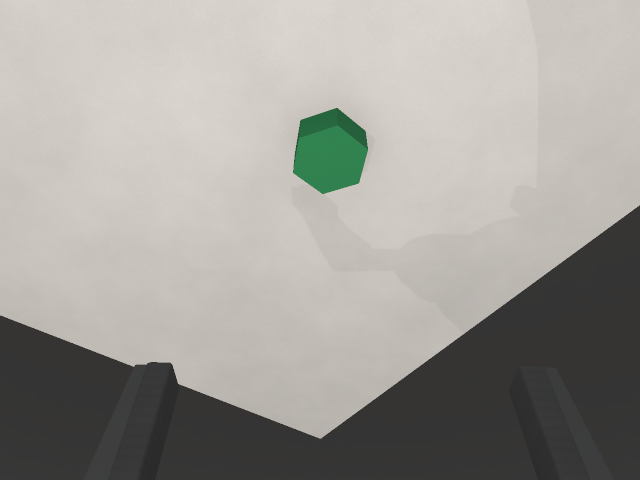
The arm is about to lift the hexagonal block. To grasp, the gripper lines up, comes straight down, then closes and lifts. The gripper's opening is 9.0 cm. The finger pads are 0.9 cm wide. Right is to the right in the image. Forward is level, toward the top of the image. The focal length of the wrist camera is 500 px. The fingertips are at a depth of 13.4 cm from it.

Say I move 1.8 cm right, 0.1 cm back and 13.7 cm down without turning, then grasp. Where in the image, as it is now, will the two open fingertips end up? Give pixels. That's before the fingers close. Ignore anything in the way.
(278, 139) and (465, 140)

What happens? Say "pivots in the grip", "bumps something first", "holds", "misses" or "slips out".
holds
